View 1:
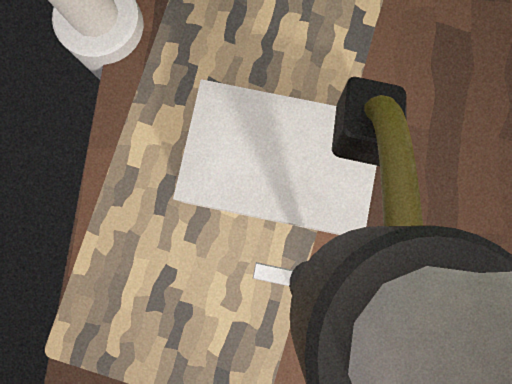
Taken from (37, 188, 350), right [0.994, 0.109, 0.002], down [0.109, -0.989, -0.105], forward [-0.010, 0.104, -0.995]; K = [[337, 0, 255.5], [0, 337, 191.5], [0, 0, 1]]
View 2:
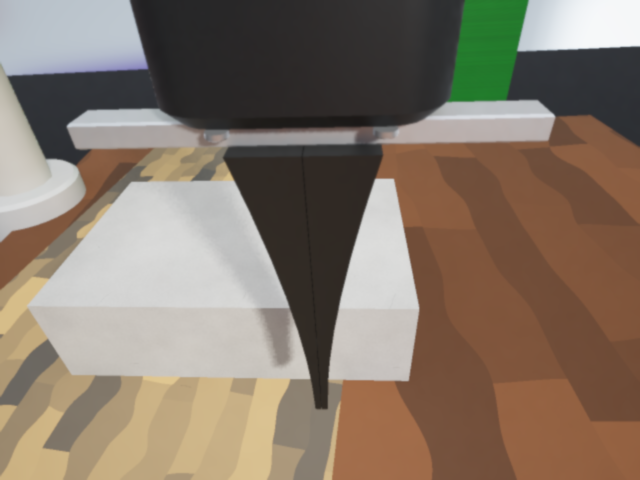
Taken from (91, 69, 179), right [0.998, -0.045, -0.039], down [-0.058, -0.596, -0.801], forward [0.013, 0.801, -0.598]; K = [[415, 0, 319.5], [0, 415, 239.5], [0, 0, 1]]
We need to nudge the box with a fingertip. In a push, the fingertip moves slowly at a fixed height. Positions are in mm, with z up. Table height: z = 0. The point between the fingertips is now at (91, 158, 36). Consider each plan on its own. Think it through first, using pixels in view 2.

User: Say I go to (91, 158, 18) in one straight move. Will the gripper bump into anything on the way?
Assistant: Path of the gripper's tip: (322, 402) to (323, 427)
Height above the table: 36 mm to 18 mm
Nothing is in the way.
Answer: No

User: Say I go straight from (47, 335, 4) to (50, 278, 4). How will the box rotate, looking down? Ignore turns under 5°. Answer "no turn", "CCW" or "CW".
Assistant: Center of mass: (249, 266)
Path: (255, 219) to (252, 267)
Looking along the push, its line passes 2 mm right of the center of mass.
That leaves almost no lever to turn it.
Answer: no turn

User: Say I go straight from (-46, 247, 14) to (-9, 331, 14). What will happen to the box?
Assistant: Center of mass: (249, 266)
Path: (79, 298) to (177, 215)
Looking along the push, its line passes 88 mm left of the center of mass.
Pushing on the left turns it clockwise.
Answer: It slides, and turns clockwise by about 10° (seen from above).

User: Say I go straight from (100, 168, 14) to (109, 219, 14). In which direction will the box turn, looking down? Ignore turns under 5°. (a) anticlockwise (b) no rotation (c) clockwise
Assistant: Center of mass: (249, 266)
Path: (345, 410) to (352, 319)
Looking along the push, its line passes 61 mm right of the center of mass.
Pushing on the right turns it counterclockwise.
Answer: a

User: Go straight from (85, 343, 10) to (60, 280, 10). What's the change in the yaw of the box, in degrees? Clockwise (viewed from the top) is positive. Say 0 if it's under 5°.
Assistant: Center of mass: (249, 266)
Path: (303, 204) to (266, 257)
Looking along the push, its line passes 3 mm right of the center of mass.
That leaves almost no lever to turn it.
Answer: 0
